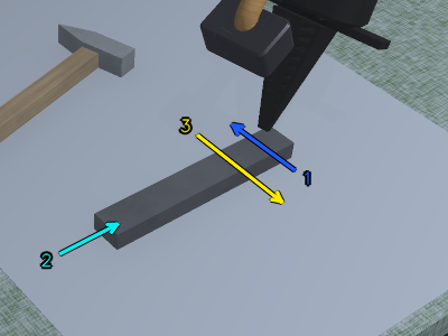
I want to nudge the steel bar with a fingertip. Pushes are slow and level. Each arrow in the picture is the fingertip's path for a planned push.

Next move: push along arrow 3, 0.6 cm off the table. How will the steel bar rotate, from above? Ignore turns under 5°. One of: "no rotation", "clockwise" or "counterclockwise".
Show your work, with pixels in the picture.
The push goes from (198, 135) to (281, 201).
In the picture, it goes mostly right.
The center of mass is at (197, 184).
The push's line passes above the center of mass.
Pushing right, above the center of mass, turns it clockwise.
Answer: clockwise
